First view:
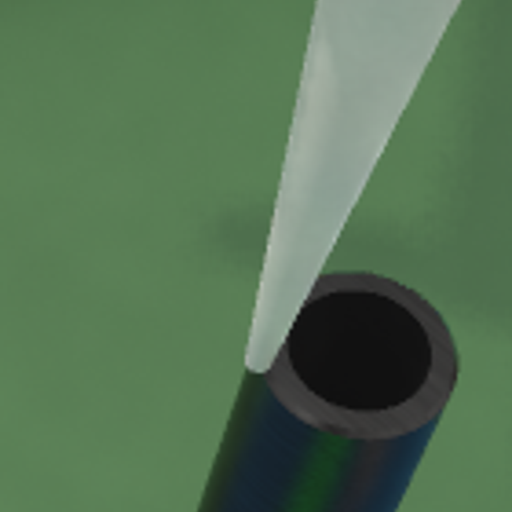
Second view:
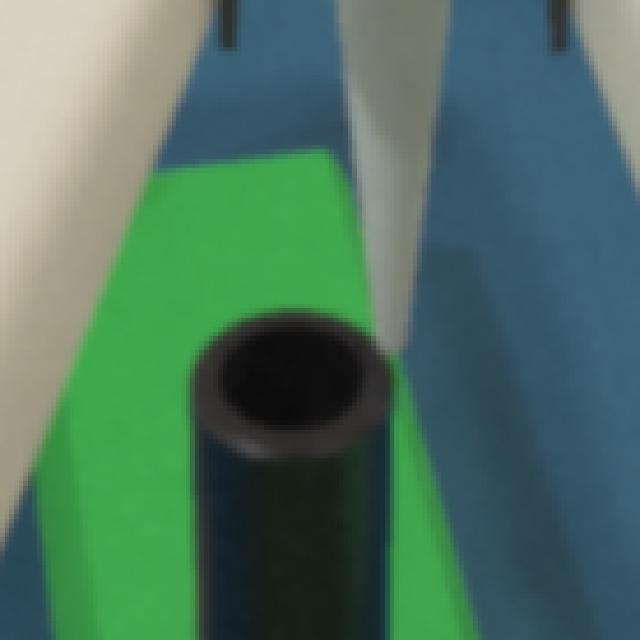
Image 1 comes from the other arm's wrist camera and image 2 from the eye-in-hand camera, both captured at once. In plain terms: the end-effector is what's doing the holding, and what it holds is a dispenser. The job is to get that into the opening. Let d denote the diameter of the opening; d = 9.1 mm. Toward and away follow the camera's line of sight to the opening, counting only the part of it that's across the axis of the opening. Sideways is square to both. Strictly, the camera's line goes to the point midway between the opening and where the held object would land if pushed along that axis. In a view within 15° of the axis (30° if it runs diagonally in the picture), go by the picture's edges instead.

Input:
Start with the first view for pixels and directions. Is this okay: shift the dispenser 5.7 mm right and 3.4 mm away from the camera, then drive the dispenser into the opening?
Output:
Not yet. Tilt the dispenser's rear end 3° towards the camera, pivoting on its tip. Then make that move, and slide it straight in.
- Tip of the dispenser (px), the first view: (257, 361)
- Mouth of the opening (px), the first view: (359, 350)
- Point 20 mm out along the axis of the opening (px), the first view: (444, 141)
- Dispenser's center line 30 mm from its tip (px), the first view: (382, 9)
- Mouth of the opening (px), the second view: (292, 377)
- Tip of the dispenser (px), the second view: (390, 343)
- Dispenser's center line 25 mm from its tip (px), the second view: (393, 30)
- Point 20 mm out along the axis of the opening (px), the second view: (290, 118)
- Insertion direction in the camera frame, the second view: [-0.02, 0.86, 0.50]
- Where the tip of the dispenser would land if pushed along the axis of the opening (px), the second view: (390, 345)
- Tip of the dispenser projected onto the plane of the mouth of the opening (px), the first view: (257, 363)
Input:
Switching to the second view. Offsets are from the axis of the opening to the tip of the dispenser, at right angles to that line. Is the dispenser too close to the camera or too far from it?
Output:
Too far
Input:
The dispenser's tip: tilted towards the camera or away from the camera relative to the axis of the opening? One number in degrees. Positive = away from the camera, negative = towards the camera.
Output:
3
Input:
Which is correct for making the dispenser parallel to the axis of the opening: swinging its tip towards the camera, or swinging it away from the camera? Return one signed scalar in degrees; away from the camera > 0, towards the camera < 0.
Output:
-3
